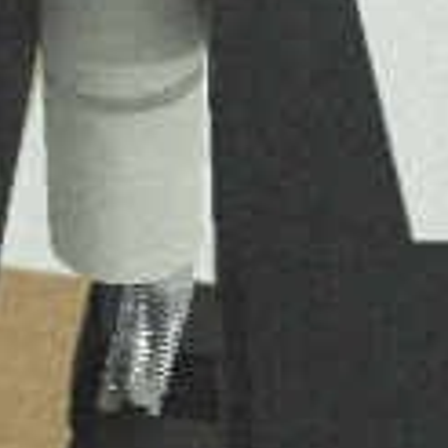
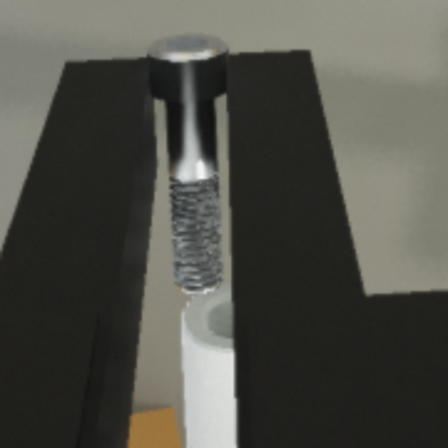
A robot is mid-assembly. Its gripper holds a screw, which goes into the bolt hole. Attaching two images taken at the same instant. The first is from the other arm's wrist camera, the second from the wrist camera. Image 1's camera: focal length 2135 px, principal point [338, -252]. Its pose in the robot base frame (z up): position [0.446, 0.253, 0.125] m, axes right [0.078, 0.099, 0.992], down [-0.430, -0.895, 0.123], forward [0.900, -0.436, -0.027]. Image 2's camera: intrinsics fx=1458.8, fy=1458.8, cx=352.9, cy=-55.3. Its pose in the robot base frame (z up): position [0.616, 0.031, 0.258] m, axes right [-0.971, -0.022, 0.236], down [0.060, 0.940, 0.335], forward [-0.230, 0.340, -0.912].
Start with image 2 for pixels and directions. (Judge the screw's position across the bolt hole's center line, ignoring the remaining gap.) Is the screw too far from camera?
No
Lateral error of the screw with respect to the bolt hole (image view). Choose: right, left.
Left
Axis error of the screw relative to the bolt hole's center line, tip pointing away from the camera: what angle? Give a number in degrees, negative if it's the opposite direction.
-12
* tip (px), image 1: [165, 265]
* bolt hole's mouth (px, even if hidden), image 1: [128, 234]
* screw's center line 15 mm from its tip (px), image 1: [133, 388]
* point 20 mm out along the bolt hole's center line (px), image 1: [132, 408]
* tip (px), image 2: [199, 283]
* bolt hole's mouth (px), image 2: [236, 314]
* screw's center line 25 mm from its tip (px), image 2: [189, 80]
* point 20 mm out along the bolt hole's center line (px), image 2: [232, 175]
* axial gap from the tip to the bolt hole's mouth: 7 mm
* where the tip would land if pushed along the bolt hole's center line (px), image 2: [201, 332]
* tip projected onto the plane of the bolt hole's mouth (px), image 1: [164, 200]
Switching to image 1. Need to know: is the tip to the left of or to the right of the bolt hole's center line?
right
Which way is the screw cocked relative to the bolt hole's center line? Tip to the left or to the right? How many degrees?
right, 12°
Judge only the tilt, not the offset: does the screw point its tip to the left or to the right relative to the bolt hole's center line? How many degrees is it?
right, 12°
